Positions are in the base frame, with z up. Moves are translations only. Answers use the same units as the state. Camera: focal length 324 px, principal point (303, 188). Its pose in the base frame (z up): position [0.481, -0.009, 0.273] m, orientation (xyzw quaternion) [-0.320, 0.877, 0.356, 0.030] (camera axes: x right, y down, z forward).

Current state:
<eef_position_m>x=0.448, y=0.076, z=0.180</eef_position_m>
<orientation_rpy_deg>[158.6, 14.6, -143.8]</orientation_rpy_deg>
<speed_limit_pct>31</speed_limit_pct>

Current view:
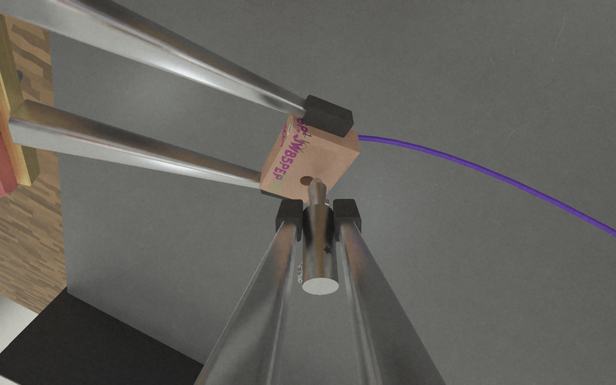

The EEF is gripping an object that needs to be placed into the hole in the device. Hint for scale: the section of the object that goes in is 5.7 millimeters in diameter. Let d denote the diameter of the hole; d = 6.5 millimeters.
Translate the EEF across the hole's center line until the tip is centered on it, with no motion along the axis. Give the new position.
x=0.449, y=0.081, z=0.180
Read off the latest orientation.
[158.6, 14.6, -143.8]
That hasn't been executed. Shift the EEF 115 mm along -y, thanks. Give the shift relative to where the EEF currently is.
x=0.000, y=-0.115, z=0.000
